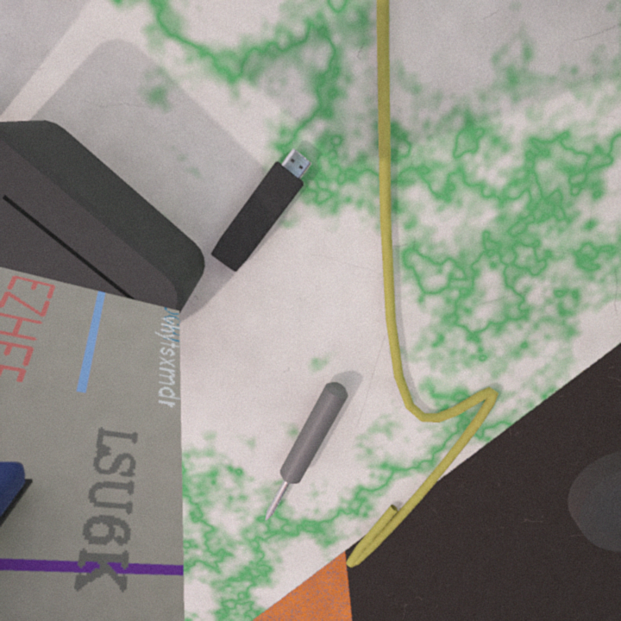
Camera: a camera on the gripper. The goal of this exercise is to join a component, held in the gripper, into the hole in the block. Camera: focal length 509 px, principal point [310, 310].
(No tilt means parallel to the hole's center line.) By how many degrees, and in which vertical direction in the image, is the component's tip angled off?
14° up
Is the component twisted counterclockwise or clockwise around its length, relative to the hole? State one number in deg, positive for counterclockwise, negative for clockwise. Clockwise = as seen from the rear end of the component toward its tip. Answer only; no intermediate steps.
20
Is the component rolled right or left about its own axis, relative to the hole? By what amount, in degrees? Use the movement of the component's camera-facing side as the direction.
Left, 20°
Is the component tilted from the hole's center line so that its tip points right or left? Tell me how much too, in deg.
Left, 11°
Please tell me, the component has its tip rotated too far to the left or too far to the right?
Too far to the left.
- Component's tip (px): [75, 286]
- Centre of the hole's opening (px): [82, 259]
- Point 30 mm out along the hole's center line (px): [34, 293]
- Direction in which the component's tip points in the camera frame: [-0.21, -0.57, 0.79]
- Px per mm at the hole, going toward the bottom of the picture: 3.2
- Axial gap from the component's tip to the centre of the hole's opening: 24.3 mm
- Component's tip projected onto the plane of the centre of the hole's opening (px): [108, 260]
